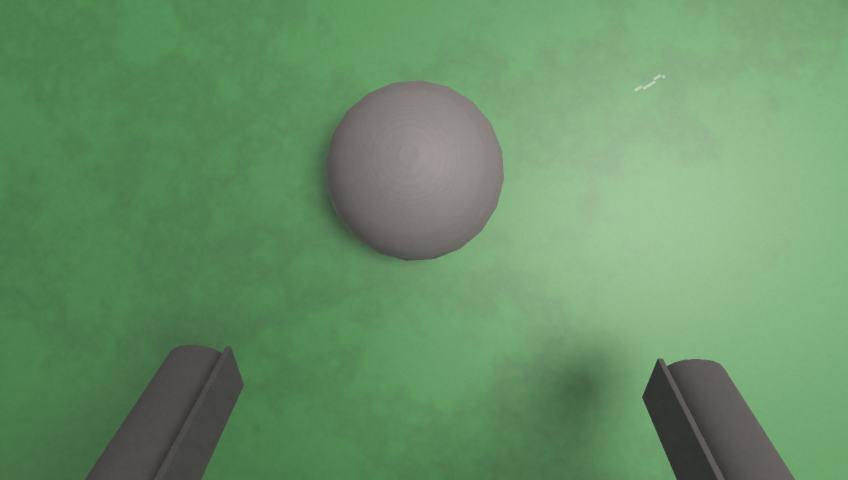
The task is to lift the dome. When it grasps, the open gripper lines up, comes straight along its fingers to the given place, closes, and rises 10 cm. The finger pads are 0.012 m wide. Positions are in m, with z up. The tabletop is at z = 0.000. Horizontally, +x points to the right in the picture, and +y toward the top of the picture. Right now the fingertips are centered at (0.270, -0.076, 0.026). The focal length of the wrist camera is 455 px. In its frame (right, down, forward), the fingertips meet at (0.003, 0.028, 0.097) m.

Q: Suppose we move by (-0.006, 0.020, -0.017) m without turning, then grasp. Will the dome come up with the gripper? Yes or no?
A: No

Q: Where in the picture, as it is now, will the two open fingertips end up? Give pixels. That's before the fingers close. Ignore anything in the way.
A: (245, 271) and (593, 278)

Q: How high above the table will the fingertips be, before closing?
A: 0.009 m

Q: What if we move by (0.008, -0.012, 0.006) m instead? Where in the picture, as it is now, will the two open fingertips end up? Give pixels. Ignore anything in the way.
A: (262, 433) and (706, 449)

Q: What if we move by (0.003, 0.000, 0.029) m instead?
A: (174, 414) and (762, 434)

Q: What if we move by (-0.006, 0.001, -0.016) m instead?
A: (240, 344) and (592, 353)

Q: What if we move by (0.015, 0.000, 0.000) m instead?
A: (308, 366) and (724, 378)

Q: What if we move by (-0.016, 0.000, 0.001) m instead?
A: (163, 365) and (571, 378)

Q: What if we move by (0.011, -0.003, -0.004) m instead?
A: (294, 376) and (691, 388)
